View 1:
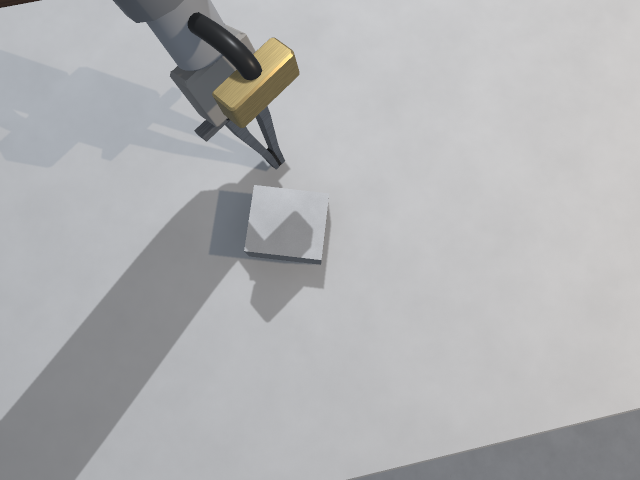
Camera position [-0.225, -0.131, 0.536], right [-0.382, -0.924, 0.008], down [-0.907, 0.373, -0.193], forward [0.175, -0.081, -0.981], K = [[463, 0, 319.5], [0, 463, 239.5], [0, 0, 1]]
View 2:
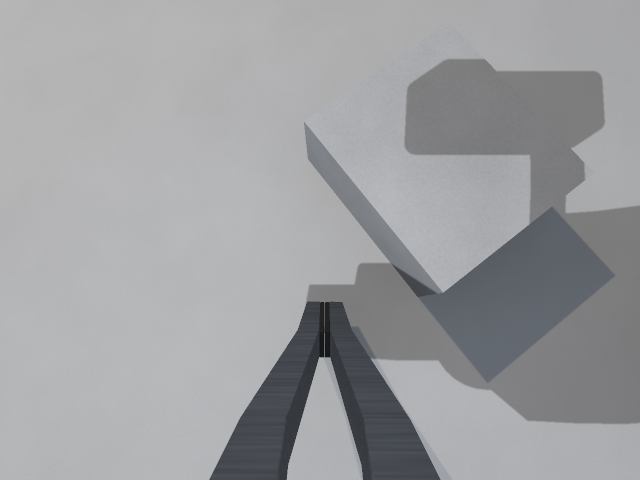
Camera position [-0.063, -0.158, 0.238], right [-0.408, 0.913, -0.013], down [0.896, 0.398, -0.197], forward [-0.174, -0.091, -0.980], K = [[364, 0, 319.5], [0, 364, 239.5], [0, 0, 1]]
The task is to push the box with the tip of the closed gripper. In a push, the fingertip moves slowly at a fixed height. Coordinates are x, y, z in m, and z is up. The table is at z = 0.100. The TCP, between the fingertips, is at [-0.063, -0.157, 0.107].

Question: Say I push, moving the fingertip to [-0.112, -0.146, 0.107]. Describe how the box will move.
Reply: It slides along with almost no turn.
